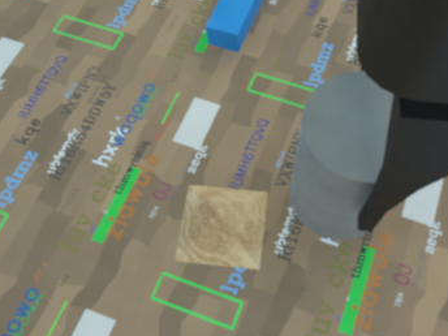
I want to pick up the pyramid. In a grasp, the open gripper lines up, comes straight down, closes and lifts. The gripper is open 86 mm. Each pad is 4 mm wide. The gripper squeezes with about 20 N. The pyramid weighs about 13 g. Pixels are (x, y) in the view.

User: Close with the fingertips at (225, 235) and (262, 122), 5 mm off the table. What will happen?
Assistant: A finger hits the pyramid on the way in.
